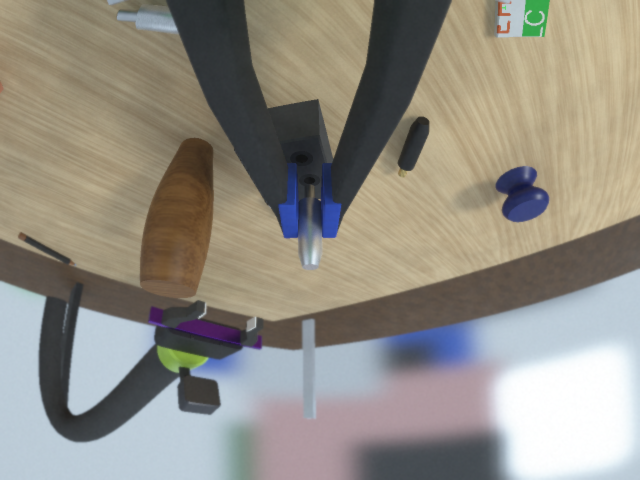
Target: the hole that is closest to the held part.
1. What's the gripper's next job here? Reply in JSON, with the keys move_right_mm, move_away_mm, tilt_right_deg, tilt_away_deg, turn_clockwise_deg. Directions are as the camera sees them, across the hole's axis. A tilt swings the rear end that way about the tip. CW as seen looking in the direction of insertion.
{"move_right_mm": 0.0, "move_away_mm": 0.3, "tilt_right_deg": 0, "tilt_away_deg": 0, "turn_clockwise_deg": 0}
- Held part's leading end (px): (309, 186)
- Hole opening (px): (309, 180)
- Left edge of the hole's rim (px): (303, 180)
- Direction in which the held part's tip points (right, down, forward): [-0.02, -0.90, 0.44]
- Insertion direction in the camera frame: [-0.02, -0.90, 0.44]
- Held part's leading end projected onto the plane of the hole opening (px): (309, 180)
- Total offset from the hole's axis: 0.3 mm
